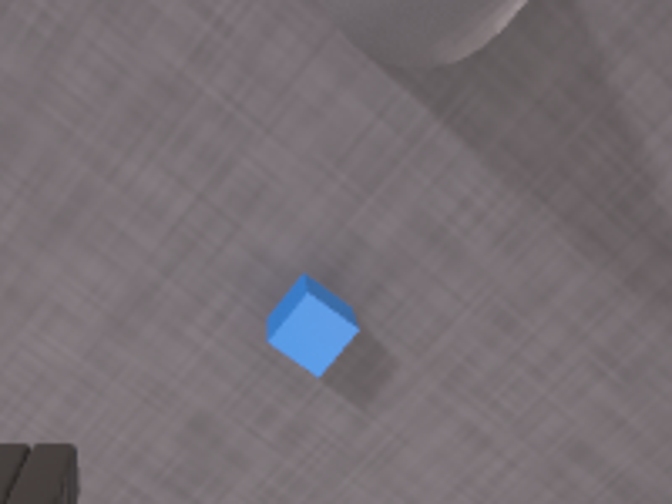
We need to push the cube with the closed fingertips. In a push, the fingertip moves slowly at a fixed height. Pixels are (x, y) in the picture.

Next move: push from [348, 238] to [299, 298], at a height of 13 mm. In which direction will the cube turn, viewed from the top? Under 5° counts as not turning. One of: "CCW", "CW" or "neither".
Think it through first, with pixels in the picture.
In the picture, it goes mostly down.
The center of mass is at [311, 324].
The push's line passes left of the center of mass.
Pushing down, left of the center of mass, turns it counterclockwise.
Answer: CCW
